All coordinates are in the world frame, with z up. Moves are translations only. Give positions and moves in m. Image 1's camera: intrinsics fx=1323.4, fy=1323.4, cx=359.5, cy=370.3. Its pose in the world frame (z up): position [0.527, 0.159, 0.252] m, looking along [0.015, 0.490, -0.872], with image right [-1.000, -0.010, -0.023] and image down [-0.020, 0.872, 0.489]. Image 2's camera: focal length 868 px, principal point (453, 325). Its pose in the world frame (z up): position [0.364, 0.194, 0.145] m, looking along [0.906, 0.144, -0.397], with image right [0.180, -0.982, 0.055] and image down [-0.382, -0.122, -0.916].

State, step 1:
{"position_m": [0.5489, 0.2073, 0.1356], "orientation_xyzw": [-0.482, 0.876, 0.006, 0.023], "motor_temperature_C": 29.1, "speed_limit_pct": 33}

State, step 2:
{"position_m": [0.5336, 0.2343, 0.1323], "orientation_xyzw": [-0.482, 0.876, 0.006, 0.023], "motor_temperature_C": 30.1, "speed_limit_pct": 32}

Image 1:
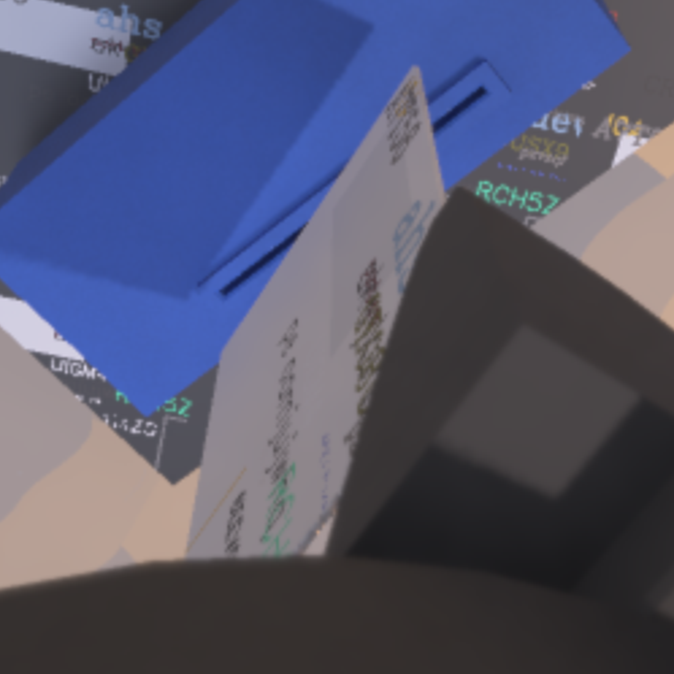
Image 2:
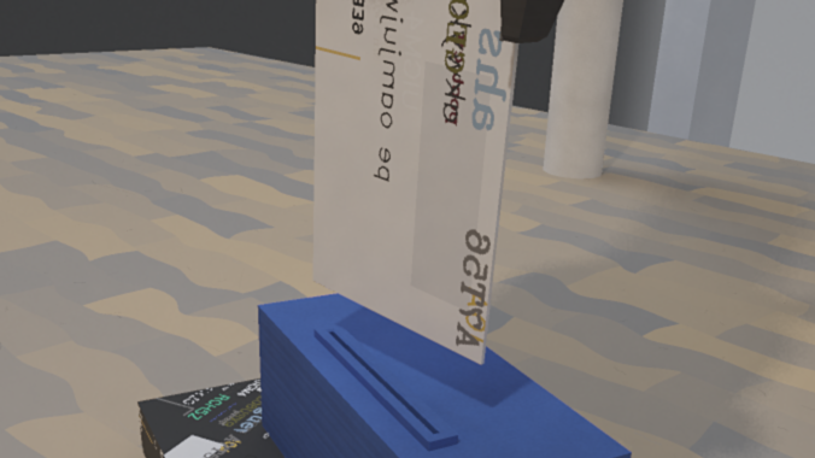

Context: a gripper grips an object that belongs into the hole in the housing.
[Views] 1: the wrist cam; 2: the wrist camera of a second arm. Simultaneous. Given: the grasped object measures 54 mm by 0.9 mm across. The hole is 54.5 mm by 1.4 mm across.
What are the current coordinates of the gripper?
[0.5336, 0.2343, 0.1323]

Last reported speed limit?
32%

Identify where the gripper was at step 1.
[0.5489, 0.2073, 0.1356]
